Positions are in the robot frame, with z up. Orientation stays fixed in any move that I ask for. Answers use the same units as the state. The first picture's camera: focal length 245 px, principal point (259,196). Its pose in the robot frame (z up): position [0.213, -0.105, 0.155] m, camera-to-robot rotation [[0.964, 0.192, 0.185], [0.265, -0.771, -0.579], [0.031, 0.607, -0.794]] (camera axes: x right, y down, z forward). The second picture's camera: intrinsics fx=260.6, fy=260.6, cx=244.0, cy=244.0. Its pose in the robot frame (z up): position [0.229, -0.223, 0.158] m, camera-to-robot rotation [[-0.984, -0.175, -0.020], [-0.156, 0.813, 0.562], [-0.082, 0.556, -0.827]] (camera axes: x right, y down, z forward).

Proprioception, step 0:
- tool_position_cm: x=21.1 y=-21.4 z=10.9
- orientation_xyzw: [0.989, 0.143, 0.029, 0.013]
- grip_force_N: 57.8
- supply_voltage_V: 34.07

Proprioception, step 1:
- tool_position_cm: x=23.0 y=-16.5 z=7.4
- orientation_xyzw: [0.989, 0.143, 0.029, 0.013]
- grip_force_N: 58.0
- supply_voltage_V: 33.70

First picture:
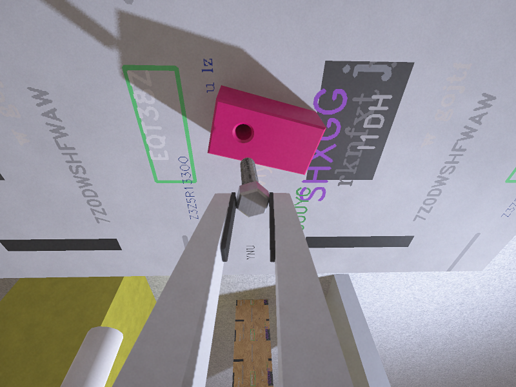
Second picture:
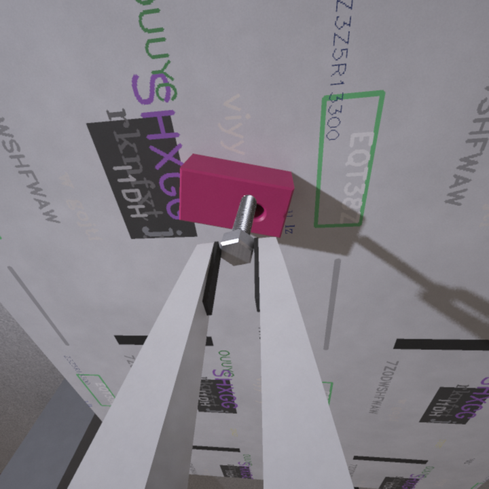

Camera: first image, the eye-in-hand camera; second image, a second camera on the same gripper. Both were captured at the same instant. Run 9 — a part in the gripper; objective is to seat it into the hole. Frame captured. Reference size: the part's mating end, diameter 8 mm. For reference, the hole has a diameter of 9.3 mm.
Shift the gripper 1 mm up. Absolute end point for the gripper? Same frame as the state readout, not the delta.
x=23.0 y=-16.5 z=7.5
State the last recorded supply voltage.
33.70 V
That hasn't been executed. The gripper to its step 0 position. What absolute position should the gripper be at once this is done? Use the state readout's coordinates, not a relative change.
x=21.1 y=-21.4 z=10.9
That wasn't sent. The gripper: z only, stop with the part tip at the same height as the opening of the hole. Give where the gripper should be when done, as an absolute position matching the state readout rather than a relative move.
x=23.0 y=-16.5 z=6.2
